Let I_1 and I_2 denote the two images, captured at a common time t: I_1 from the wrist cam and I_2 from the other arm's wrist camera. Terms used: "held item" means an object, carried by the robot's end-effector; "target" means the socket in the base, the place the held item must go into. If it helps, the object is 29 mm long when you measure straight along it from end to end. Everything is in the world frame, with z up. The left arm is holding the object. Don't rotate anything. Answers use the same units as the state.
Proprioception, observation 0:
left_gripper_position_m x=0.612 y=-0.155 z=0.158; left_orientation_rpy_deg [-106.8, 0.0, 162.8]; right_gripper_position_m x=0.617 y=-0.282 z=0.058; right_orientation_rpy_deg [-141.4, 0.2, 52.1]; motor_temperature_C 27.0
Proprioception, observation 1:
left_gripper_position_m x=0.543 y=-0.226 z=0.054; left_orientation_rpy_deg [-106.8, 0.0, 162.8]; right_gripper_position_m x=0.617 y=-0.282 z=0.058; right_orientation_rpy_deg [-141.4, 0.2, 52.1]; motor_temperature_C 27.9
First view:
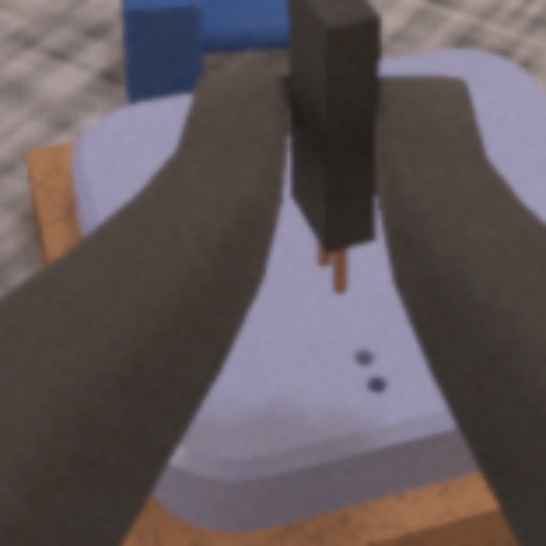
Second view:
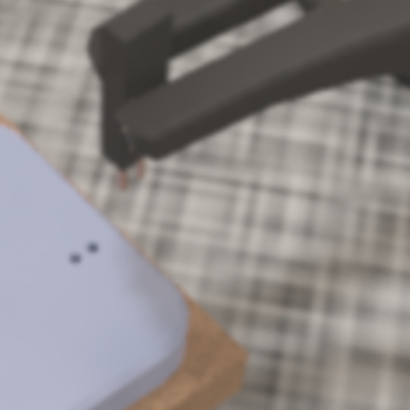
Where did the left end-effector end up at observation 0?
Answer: x=0.612 y=-0.155 z=0.158
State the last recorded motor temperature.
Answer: 27.9 C
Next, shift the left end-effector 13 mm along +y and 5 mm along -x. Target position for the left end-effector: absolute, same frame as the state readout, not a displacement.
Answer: x=0.538 y=-0.213 z=0.054
